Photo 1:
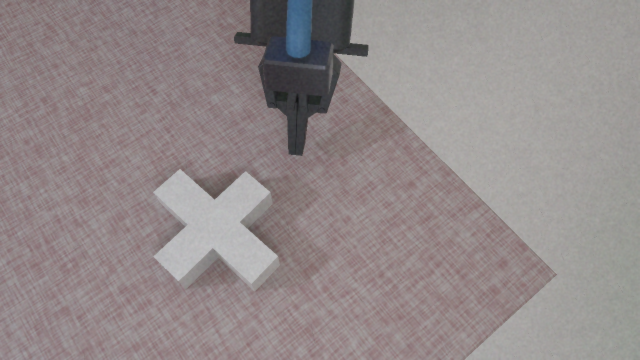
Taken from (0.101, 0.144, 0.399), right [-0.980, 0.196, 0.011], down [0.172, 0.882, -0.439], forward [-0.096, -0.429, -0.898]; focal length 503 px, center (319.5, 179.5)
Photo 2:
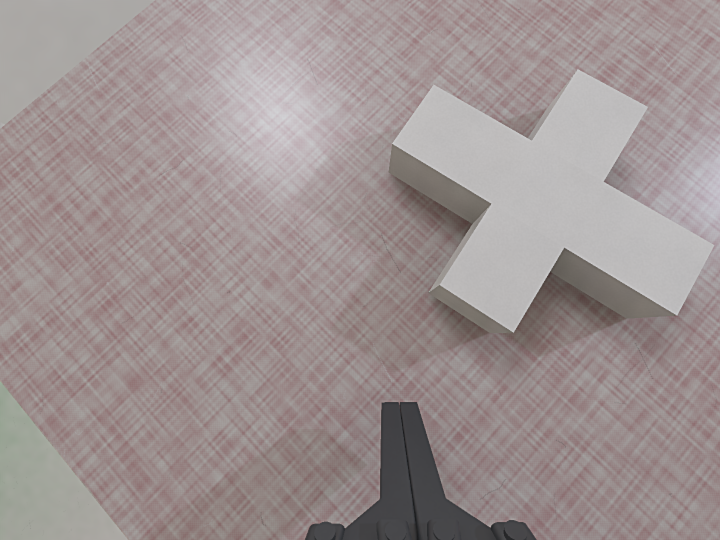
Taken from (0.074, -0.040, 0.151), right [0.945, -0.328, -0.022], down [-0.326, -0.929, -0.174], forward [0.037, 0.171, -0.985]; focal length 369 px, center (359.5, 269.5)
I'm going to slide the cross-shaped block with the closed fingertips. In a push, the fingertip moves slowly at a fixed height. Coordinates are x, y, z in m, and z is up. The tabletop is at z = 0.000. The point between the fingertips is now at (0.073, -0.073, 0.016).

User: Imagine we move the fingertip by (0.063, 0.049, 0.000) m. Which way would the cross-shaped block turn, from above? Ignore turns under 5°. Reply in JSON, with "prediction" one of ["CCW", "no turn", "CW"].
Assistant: {"prediction": "no turn"}

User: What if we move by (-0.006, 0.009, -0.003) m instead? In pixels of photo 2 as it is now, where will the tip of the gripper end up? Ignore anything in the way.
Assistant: (374, 404)

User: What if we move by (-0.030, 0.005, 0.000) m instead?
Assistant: (311, 443)
